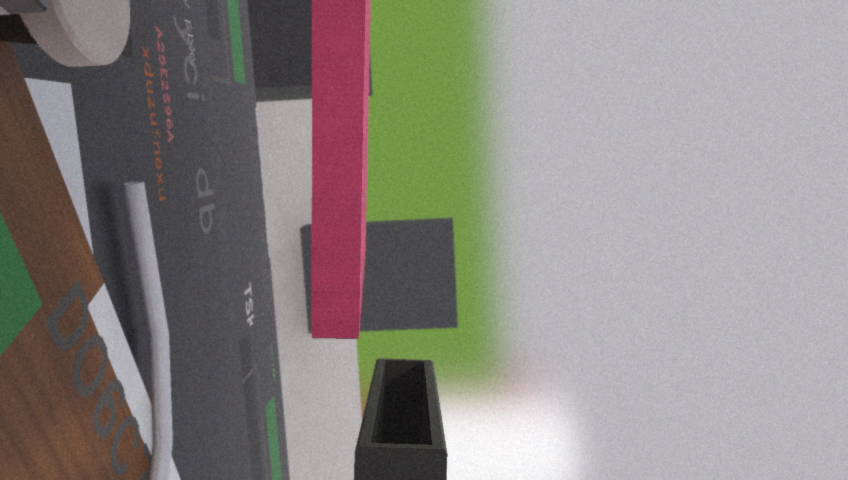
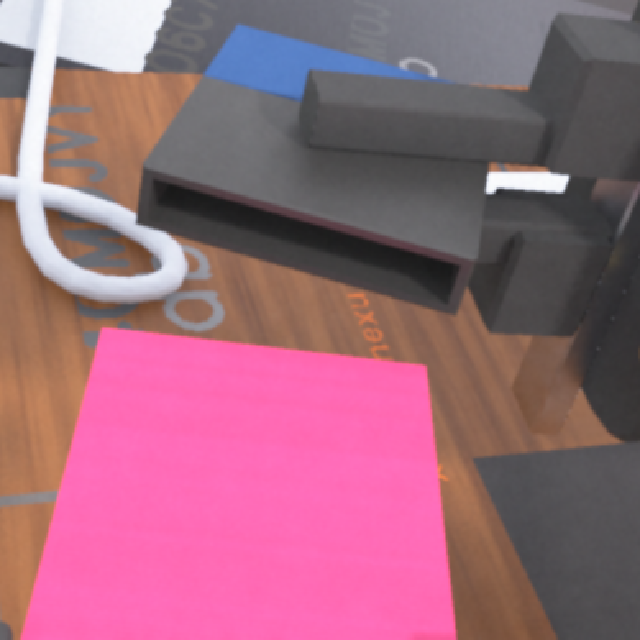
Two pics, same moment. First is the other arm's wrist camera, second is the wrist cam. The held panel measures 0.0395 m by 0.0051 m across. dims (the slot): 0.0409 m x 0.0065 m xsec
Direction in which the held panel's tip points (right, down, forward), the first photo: [-0.04, 0.97, 0.23]
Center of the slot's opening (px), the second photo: (300, 241)
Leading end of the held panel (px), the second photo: (262, 361)
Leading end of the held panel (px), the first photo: (344, 285)
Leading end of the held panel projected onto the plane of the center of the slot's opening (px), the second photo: (288, 293)
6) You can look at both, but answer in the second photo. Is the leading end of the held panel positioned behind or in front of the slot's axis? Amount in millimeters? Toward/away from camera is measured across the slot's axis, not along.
Behind, 9 mm
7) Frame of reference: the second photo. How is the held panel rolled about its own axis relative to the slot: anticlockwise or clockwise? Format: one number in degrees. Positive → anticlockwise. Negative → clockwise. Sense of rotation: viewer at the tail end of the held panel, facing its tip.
3
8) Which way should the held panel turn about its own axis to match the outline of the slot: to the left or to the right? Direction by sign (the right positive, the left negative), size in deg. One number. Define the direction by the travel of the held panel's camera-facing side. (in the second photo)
3
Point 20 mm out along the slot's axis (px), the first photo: (409, 247)
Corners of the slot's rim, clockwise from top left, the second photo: (152, 178), (461, 265), (447, 305), (147, 219)
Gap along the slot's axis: 15 mm
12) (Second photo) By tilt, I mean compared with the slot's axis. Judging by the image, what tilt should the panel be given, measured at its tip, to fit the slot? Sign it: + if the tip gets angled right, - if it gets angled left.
11°
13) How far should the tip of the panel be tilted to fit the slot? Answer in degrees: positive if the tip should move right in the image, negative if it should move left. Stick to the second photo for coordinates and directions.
+11°
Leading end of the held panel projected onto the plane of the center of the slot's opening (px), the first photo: (340, 391)
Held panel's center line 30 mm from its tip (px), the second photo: (248, 560)
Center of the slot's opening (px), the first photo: (403, 393)
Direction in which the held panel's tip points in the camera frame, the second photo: [0.03, -0.58, 0.82]
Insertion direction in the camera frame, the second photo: [0.22, -0.53, 0.82]
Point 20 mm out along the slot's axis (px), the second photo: (264, 335)
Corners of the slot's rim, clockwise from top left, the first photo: (385, 360), (424, 361), (432, 444), (371, 443)
